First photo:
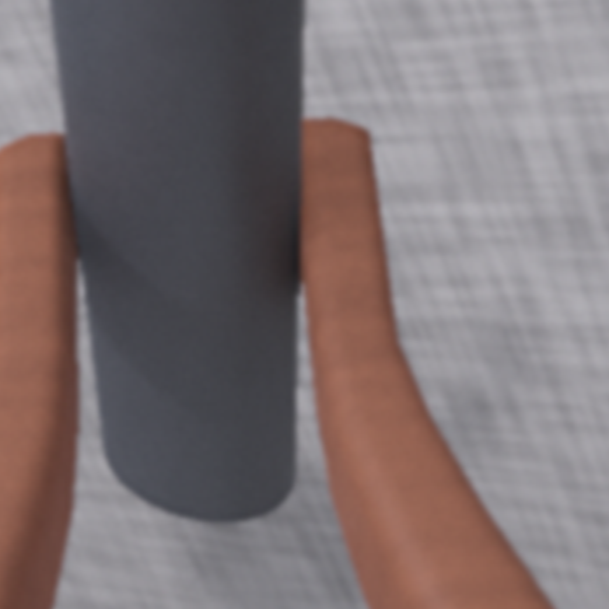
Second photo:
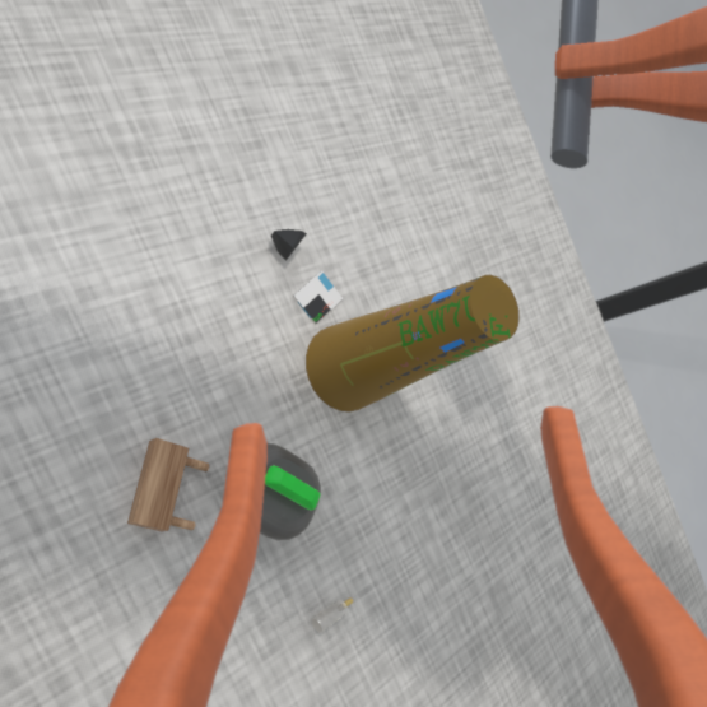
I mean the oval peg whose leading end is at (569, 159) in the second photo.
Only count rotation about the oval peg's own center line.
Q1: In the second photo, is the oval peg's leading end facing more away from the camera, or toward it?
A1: toward

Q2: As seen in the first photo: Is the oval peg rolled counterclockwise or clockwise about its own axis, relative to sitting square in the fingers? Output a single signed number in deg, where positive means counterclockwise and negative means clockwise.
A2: -25.9

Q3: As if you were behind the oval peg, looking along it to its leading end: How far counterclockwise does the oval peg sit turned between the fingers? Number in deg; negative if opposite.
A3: -25.9
